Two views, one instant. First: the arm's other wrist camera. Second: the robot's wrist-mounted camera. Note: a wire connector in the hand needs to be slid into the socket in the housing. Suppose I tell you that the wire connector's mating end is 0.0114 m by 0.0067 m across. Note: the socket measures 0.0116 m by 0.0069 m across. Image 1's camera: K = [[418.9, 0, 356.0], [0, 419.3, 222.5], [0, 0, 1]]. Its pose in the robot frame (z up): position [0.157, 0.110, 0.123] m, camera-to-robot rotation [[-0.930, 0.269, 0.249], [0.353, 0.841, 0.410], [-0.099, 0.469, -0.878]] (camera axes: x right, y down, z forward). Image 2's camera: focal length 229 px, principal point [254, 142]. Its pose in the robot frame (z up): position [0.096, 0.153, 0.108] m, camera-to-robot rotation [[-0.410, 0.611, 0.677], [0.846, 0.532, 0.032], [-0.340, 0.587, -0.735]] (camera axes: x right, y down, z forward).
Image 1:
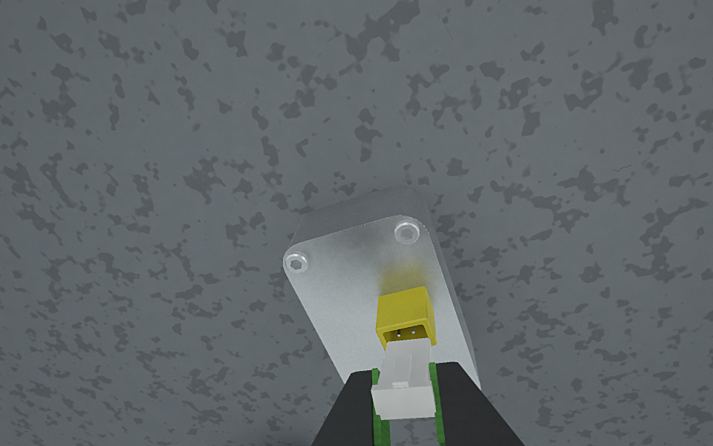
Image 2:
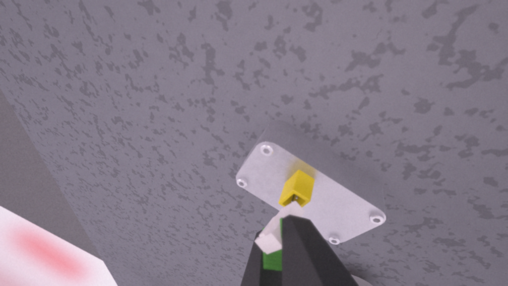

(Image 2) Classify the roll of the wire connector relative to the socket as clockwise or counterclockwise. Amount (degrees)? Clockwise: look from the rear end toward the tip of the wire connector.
7 deg clockwise
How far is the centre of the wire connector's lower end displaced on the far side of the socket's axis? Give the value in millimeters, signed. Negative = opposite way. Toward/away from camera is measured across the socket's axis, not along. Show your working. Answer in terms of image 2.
Image 2: tip at [293, 210], socket at [293, 202]
Image 1: tip at [410, 350], socket at [406, 337]
Let g be the gap along the axis, d the offset away from image 2's camera, and s the offset to the right in image 2
s ≈ 0.7 mm
In image 2 it looks 3.3 mm out along the axis: 0.79 g + 0.61 d = 3.3
In image 1 it looks 1.0 mm across the axis (right is positive): -0.77 d + 0.64 s = 1.0
Solving: g = 4.7 mm, d = -0.7 mm
Final answer: -0.7
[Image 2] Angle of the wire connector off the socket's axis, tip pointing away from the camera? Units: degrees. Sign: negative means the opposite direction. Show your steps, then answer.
Tip at [293, 210]
20 mm back along its center line: [271, 240]
If it were straight, that would be at [282, 249]
The difference has a component of 2.9 px towards the camera
At about 1.23 px/mm, that's 2.9 / 1.23 = 2.4 mm
Its rear end leans asin(2.4 / 20) = 7° that way, so its tip points away from the camera
Final answer: 7
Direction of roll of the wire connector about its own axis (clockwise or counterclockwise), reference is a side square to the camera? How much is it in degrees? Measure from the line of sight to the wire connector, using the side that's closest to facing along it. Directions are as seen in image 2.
17 deg clockwise
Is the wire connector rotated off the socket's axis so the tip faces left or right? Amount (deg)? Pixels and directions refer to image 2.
15 deg right
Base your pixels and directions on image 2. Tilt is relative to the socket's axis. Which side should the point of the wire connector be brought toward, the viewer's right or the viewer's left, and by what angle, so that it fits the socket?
The viewer's left, 15°
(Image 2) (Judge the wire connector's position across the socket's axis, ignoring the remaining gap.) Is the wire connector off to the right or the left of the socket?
It's off to the right.
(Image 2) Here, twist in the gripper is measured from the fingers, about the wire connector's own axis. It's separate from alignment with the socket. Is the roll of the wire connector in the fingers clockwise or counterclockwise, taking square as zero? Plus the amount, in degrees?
0 deg
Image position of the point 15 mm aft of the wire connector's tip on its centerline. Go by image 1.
[406, 383]
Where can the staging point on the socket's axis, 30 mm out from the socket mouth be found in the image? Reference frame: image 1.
[407, 438]
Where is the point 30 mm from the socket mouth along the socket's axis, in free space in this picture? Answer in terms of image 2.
[277, 261]
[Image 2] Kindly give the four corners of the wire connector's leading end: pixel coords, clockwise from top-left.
[281, 208], [295, 200], [305, 211], [290, 219]
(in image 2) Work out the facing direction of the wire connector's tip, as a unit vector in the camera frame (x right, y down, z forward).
[0.56, -0.41, 0.72]
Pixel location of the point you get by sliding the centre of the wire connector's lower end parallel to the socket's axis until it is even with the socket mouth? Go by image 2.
[295, 201]
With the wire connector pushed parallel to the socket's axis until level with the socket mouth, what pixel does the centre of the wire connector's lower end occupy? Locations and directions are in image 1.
[410, 337]
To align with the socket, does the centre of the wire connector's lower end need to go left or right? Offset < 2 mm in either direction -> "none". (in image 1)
none
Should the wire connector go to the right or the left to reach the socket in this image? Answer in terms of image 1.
The left
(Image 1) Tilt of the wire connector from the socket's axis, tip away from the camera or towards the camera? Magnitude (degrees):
16 deg away
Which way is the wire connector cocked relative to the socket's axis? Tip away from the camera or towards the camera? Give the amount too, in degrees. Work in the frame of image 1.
16 deg away
